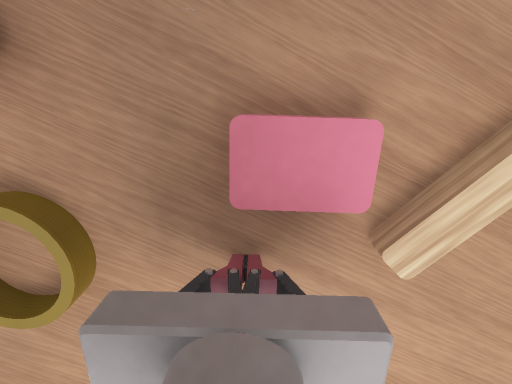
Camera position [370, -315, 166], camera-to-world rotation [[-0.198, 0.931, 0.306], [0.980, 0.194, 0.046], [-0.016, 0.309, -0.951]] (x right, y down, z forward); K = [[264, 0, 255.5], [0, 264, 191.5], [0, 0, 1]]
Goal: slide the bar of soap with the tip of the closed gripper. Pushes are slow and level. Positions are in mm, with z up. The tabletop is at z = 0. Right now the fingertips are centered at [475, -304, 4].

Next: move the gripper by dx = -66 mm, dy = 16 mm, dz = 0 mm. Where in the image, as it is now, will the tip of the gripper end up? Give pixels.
[289, 177]

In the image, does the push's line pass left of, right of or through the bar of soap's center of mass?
Through it

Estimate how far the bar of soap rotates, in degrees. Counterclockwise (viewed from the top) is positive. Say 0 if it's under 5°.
0

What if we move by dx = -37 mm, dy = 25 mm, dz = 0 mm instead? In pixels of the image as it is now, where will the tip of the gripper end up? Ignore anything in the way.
[293, 221]

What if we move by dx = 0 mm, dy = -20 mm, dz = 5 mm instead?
[217, 260]

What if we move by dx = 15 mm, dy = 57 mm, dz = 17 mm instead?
[323, 310]

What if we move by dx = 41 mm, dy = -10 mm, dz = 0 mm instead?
[222, 306]

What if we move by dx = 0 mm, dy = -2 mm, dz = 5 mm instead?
[242, 265]
